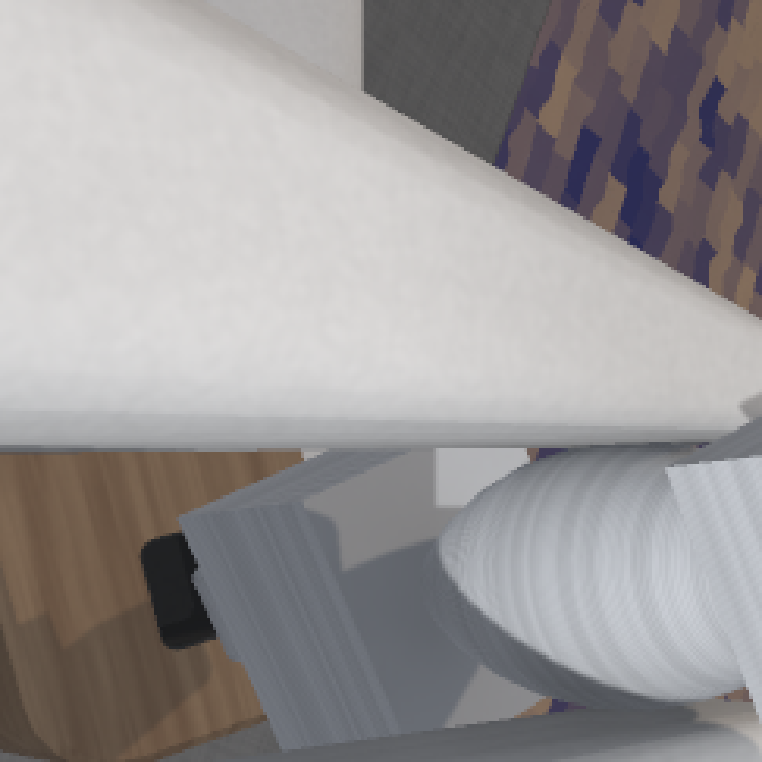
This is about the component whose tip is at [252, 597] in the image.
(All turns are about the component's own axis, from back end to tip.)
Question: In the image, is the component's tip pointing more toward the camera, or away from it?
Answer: Away
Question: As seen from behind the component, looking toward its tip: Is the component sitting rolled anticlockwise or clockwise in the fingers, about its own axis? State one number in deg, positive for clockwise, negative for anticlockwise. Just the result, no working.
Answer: -21
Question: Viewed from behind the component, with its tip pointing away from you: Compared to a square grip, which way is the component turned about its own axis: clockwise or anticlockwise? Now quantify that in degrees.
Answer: Anticlockwise, 21°
